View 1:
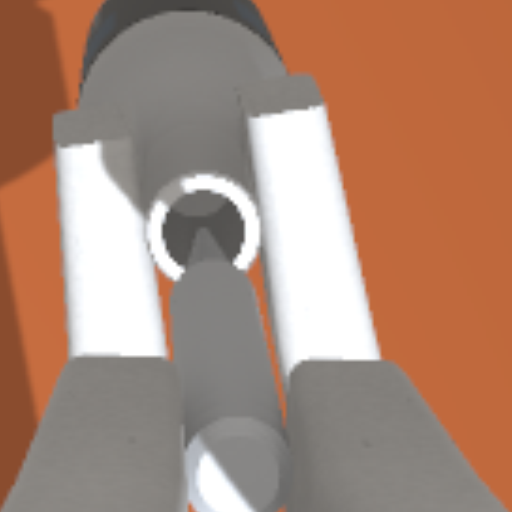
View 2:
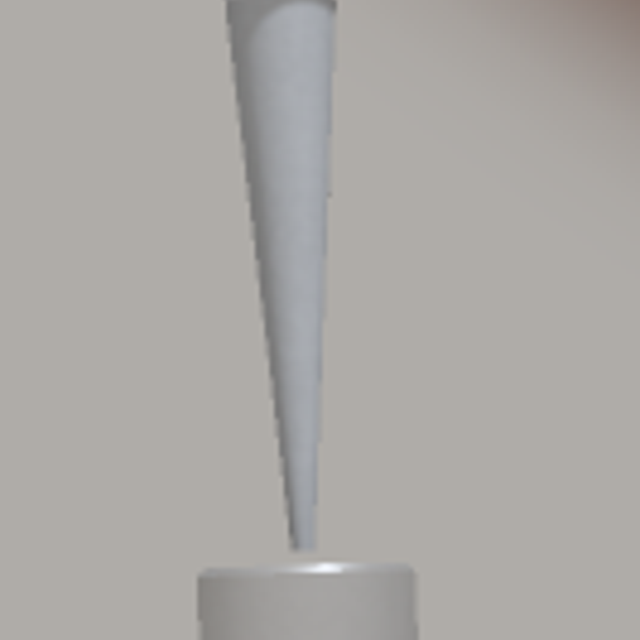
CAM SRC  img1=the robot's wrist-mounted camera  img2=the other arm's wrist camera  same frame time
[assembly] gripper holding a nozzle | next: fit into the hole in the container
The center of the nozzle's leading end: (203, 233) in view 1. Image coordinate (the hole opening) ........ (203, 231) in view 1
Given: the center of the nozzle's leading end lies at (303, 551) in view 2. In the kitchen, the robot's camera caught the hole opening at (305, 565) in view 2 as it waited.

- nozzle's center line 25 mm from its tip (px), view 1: (211, 290)
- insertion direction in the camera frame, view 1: [-0.02, -0.01, 1.00]
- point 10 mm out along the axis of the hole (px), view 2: (297, 373)
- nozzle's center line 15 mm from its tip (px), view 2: (291, 263)
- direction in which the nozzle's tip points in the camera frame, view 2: [0.04, 0.99, -0.16]
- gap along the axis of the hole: 1 mm
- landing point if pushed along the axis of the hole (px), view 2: (303, 565)
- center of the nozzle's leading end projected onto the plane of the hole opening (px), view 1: (202, 232)
